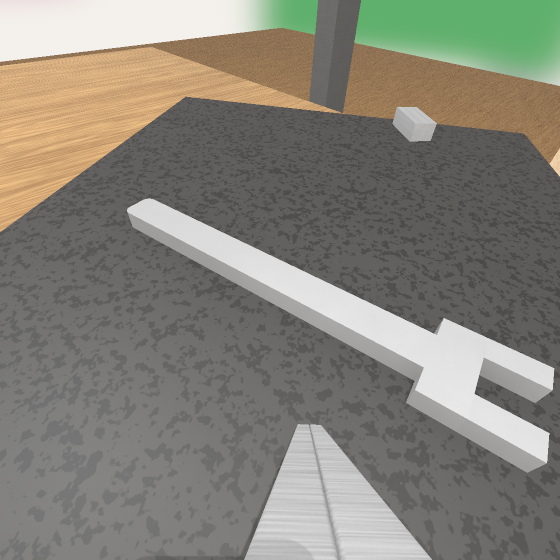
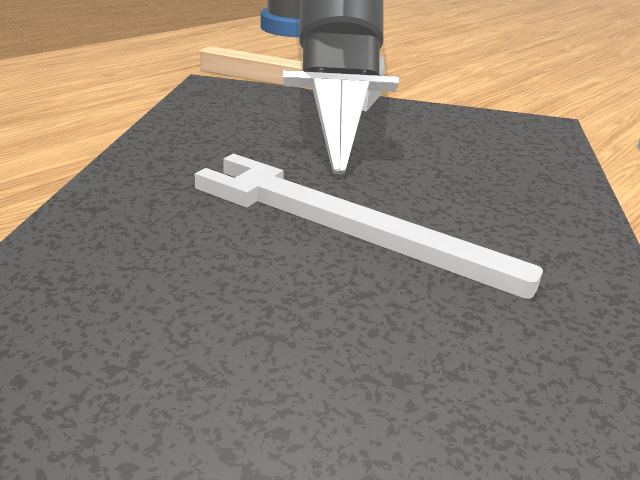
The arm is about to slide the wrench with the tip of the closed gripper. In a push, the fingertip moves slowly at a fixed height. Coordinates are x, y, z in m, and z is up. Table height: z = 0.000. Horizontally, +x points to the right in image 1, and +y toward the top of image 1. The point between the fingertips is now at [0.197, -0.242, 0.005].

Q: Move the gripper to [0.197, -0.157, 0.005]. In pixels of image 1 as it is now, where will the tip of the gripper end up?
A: [298, 277]

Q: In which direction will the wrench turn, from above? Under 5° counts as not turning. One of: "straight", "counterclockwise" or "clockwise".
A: straight
